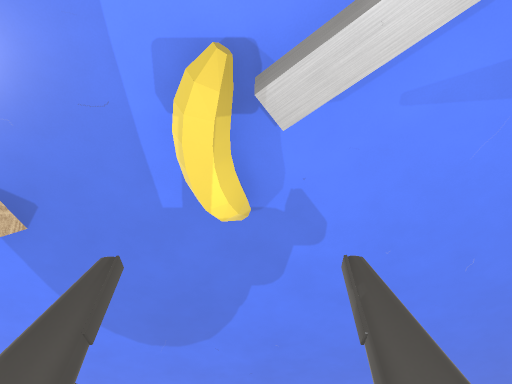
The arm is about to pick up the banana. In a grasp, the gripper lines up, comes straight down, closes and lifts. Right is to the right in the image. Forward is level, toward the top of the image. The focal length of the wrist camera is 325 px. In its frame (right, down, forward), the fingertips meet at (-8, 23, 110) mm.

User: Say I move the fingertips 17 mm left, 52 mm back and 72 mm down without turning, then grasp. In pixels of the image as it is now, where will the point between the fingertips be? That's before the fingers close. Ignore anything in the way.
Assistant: (216, 224)

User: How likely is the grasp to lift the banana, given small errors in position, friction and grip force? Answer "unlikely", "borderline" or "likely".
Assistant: unlikely

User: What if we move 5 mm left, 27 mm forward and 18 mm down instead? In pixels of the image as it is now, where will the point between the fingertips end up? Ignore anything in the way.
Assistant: (217, 165)
